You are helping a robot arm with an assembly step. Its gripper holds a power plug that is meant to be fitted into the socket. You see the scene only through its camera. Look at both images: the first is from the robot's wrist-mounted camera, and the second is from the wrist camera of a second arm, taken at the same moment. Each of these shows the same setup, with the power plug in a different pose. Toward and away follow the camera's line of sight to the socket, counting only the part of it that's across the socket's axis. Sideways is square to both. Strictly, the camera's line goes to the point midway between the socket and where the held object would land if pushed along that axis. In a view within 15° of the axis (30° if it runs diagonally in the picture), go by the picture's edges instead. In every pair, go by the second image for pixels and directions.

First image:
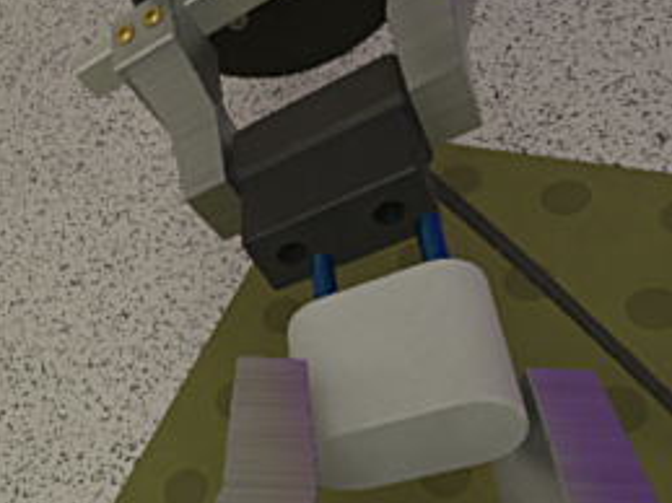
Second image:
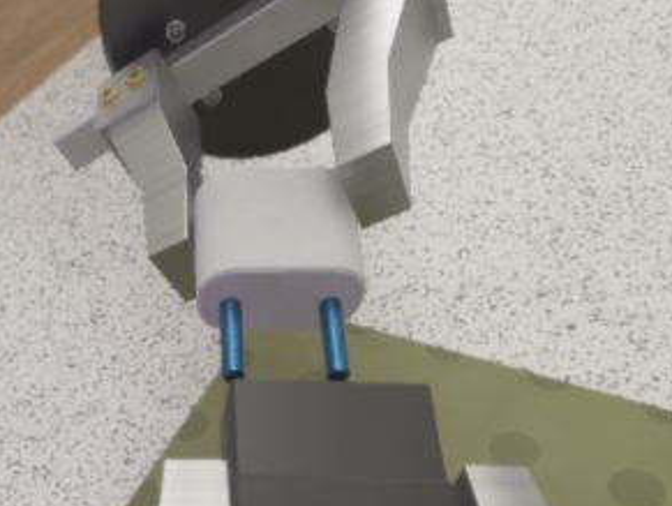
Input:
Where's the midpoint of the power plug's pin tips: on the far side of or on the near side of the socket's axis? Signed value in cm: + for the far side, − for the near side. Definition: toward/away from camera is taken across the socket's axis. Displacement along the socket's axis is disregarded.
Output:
-0.2

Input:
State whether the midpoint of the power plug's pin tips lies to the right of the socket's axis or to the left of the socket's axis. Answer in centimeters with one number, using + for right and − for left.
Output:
-0.5

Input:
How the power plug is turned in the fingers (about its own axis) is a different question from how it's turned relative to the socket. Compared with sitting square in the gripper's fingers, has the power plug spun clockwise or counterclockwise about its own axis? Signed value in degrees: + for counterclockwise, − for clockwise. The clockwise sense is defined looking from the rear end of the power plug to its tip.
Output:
31

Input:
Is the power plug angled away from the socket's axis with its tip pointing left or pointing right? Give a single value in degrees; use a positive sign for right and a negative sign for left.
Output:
0

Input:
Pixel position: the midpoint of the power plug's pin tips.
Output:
(285, 378)

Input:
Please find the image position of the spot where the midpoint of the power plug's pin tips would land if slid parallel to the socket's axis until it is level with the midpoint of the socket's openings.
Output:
(287, 402)

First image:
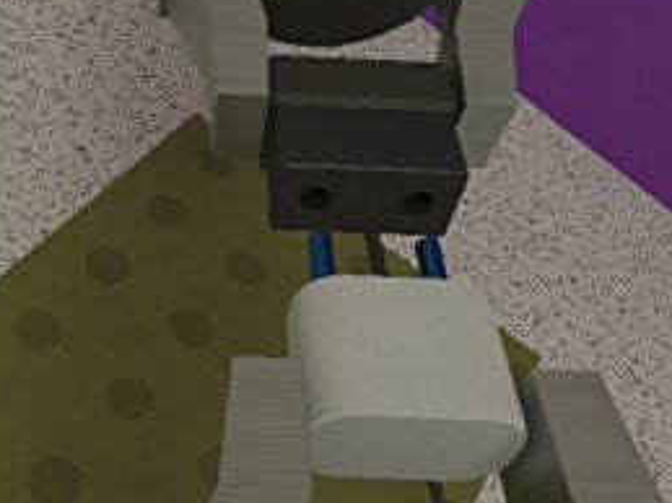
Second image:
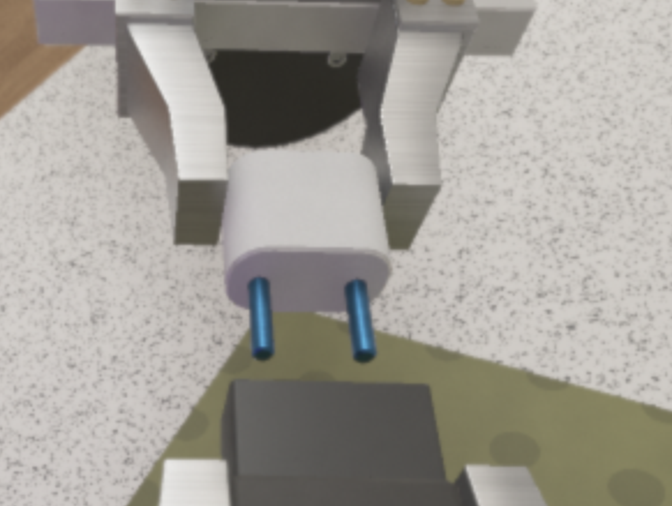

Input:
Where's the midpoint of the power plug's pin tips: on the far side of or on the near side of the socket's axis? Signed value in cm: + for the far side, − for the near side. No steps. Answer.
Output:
0.0

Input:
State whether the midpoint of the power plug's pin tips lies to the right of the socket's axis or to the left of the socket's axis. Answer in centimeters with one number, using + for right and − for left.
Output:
0.0

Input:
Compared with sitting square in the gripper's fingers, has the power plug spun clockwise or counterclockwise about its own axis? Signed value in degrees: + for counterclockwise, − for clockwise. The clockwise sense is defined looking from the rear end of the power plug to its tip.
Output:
0

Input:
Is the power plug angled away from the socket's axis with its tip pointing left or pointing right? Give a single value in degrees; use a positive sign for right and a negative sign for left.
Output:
0

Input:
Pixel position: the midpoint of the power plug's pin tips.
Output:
(314, 357)

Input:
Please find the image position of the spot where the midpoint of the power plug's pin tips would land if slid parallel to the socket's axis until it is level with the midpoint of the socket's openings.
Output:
(319, 404)

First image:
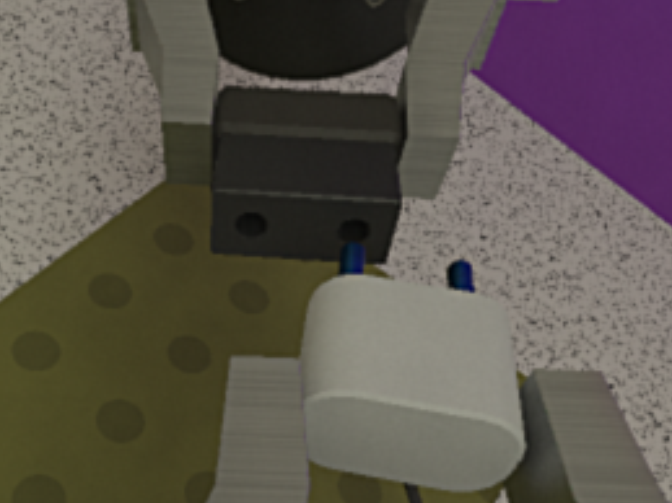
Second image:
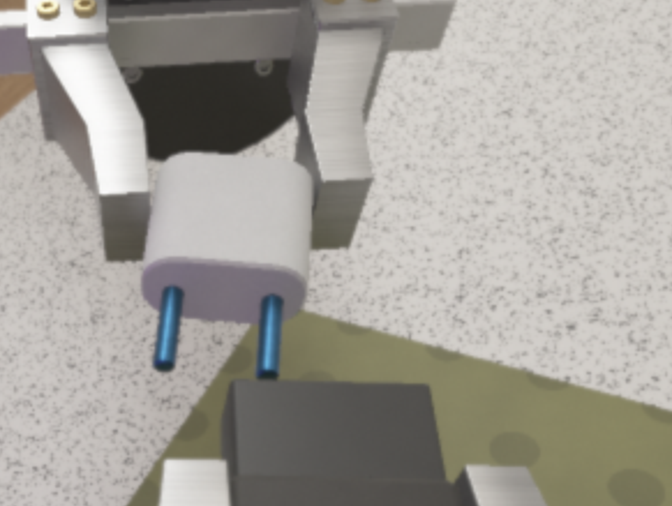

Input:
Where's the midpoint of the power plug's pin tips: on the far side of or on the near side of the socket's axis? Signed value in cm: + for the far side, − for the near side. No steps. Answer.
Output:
-0.4

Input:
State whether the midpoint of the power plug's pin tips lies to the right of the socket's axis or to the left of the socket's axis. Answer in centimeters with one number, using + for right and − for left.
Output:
-1.8

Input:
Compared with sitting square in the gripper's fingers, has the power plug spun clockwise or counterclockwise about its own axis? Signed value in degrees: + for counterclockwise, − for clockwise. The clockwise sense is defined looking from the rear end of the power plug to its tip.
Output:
-1

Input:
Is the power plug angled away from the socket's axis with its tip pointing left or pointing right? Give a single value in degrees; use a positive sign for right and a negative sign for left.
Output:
-7

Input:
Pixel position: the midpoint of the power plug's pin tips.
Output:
(214, 373)

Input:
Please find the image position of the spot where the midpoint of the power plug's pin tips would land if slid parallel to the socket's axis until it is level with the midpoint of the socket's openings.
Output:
(215, 402)

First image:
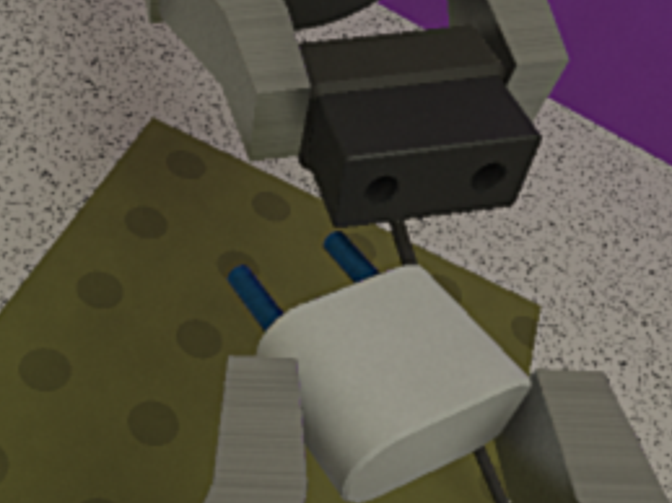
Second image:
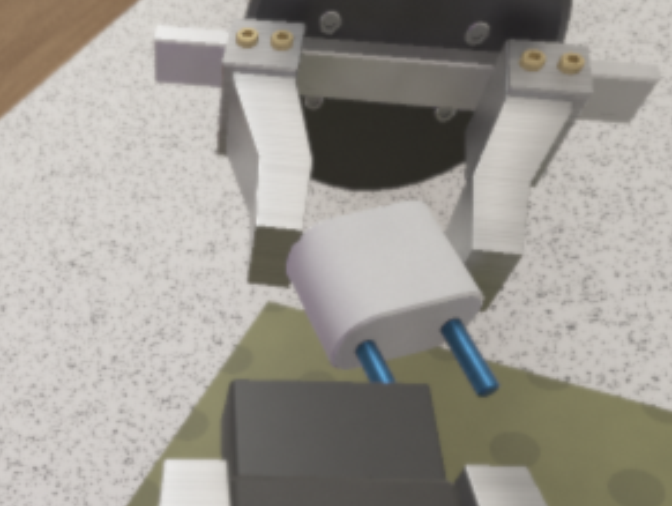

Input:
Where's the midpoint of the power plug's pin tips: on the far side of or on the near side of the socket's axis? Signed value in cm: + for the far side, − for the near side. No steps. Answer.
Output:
1.7

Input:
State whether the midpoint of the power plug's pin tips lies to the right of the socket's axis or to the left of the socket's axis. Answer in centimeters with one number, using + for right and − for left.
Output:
2.2

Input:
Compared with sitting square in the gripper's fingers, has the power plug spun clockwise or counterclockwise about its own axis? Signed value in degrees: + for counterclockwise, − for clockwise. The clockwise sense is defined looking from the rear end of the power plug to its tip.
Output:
3

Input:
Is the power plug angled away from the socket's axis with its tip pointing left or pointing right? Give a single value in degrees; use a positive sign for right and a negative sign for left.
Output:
16

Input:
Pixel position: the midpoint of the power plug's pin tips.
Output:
(445, 404)

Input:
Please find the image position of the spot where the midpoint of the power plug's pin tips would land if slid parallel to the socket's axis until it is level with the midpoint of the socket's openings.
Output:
(450, 427)

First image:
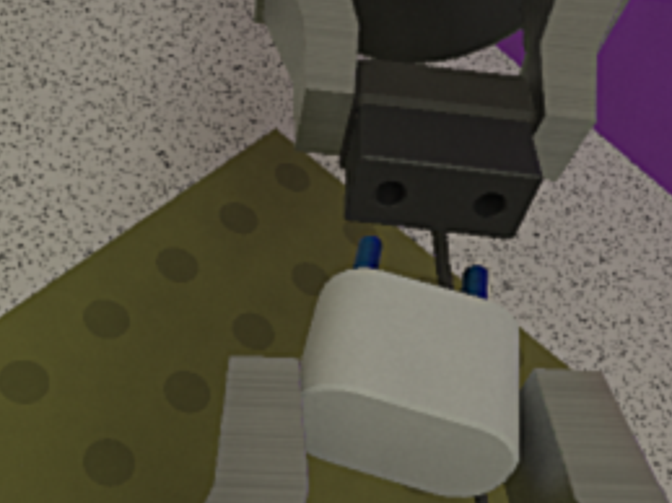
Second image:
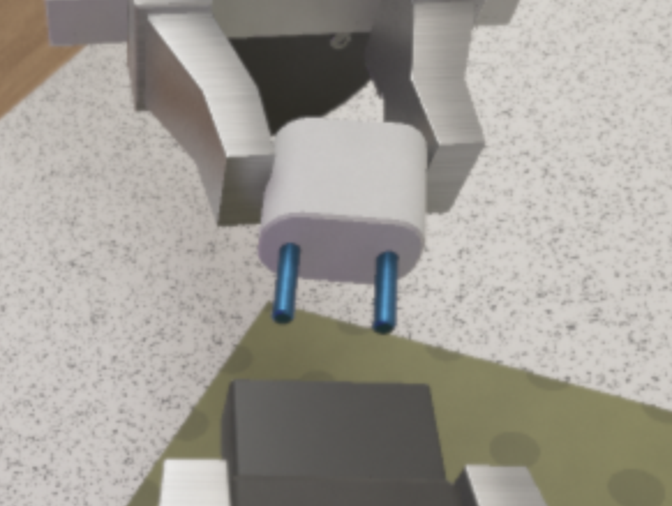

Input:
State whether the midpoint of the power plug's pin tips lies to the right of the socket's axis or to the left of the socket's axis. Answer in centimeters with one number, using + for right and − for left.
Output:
0.4

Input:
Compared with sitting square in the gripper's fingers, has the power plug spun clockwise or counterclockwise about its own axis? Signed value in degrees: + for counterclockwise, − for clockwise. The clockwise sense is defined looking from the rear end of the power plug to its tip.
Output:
-4

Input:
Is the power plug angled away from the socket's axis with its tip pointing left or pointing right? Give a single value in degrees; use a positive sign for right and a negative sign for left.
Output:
-9

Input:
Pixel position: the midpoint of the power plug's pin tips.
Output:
(332, 324)

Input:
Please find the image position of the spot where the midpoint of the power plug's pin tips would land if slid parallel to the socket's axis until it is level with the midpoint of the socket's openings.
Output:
(342, 404)

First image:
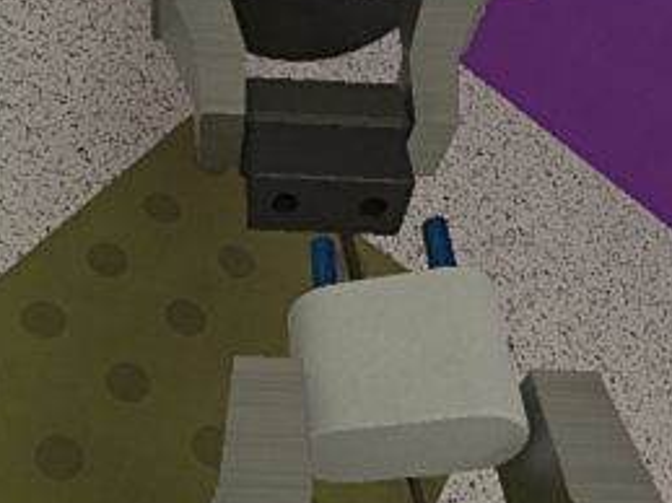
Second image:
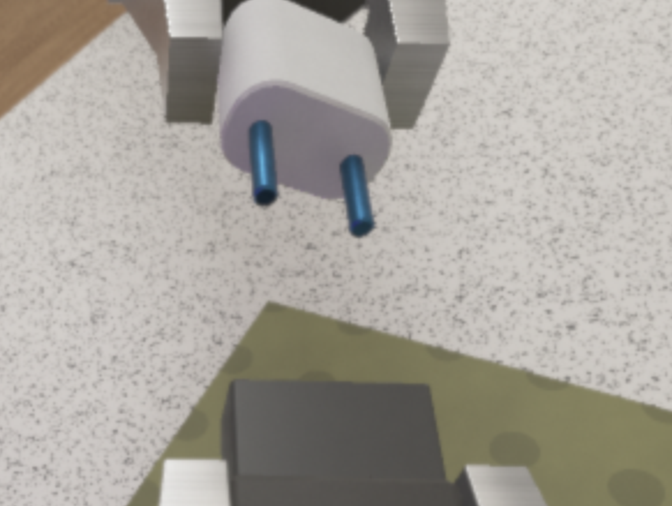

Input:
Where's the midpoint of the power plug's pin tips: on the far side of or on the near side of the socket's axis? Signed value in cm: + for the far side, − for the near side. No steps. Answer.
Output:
-1.7

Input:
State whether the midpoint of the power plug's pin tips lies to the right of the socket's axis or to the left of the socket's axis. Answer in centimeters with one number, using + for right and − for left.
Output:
0.3

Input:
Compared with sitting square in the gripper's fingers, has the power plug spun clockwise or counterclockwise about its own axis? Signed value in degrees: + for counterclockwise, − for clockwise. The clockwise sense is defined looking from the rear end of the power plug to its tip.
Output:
18

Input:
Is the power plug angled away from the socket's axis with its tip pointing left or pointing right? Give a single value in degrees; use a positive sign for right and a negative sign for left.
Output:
0

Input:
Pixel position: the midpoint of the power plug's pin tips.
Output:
(315, 214)

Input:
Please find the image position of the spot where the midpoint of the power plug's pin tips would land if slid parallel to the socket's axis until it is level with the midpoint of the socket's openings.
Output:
(330, 344)
